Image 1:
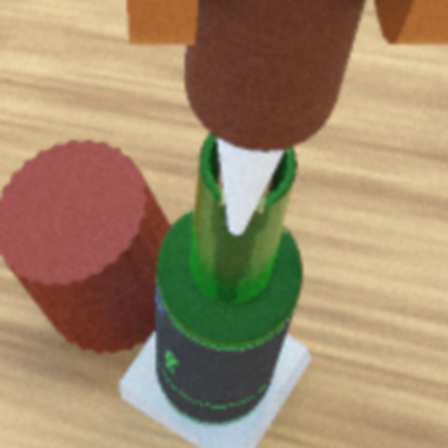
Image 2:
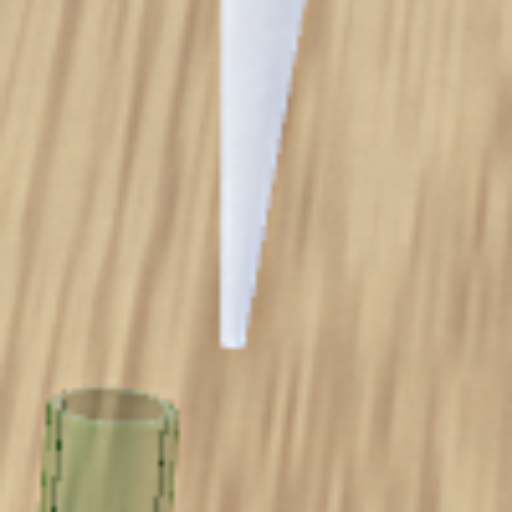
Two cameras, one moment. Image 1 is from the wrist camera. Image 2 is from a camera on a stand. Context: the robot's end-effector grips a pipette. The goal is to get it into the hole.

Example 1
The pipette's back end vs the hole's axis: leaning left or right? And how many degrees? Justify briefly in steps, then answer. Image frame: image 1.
Tip at (236, 226)
50 mm back along its center line: (264, 59)
If it were straight, that would be at (264, 59)
The difference has a component of 0.0 px left
At about 11.09 px/mm, that's 0.0 / 11.09 = 0.0 mm
Its back end leans asin(0.0 / 50) = 0° that way
Answer: 0 degrees

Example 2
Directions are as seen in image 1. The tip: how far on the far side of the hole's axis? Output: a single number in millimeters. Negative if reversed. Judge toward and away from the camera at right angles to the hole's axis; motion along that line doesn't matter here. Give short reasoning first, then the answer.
Image 1: tip at (236, 226), hole at (248, 161)
Image 2: tip at (233, 344), hole at (113, 406)
Let g be the gap along the axis, d the offset away from image 1's camera, and s the offset to the right in image 1
s ≈ -0.1 mm
In image 1 it looks -7.8 mm out along the axis: 0.34 g + 0.94 d = -7.8
In image 2 it looks 6.7 mm out along the axis: 0.95 g - 0.02 d + 0.3 s = 6.7
Solving: g = 6.9 mm, d = -10.8 mm
Answer: -10.8
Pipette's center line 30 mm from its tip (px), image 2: (260, 35)
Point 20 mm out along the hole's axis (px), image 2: (130, 202)
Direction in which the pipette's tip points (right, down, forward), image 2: [-0.08, 0.96, 0.27]
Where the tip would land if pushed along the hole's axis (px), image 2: (227, 413)
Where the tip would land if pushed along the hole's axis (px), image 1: (233, 243)

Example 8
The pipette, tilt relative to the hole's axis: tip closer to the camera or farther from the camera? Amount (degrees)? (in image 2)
0 degrees
